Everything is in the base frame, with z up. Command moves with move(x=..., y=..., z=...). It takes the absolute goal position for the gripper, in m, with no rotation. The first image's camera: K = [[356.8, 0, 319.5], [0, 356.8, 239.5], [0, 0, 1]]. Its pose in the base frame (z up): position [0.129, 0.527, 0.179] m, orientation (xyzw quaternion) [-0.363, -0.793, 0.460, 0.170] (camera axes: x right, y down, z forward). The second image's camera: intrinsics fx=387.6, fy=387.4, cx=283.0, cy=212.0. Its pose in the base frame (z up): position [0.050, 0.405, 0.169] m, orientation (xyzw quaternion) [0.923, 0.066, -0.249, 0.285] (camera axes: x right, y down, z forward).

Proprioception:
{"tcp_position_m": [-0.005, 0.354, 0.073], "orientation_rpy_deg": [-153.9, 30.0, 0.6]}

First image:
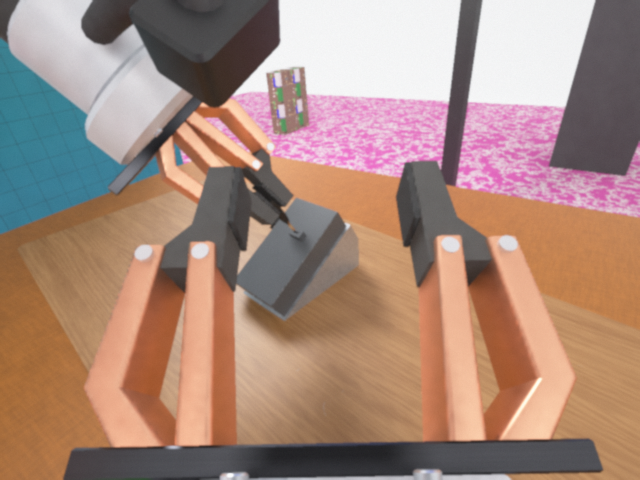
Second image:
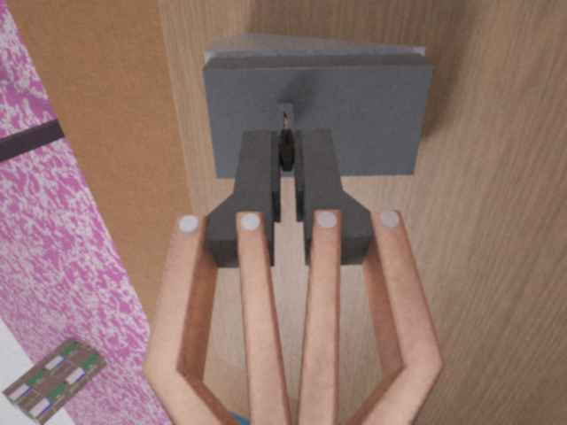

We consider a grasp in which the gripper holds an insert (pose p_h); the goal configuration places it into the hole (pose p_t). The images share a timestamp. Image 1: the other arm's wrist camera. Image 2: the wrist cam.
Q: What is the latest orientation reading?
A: [-153.9, 30.0, 0.6]

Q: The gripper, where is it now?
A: [-0.005, 0.354, 0.073]

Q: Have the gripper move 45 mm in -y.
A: move(x=-0.005, y=0.309, z=0.073)

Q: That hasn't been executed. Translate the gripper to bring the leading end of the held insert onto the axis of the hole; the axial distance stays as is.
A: move(x=-0.005, y=0.354, z=0.073)
